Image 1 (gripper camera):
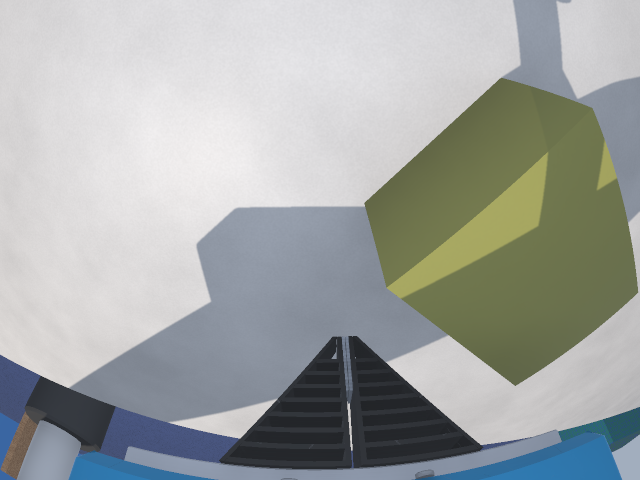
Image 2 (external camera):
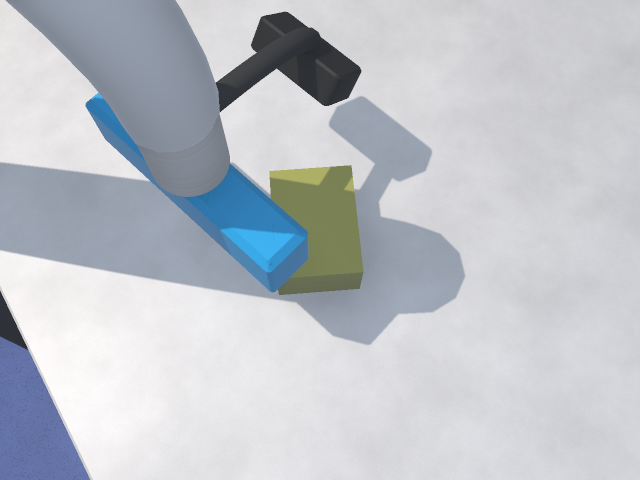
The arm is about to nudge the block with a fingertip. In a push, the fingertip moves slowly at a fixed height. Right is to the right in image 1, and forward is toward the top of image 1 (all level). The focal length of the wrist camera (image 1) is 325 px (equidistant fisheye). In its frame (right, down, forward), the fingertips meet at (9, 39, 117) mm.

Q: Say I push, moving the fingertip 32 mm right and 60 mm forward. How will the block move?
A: It slides, and turns clockwise by about 35° (seen from above).

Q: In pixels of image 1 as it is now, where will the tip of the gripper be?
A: (466, 202)

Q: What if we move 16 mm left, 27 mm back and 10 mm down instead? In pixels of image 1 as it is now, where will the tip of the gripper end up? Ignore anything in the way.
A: (304, 363)

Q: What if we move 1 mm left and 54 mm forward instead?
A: (351, 217)
